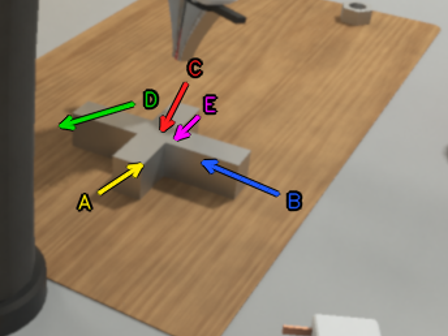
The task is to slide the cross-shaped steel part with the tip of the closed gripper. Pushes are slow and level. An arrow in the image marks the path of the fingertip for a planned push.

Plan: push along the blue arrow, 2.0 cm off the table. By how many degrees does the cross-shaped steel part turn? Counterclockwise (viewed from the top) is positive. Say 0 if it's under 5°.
0
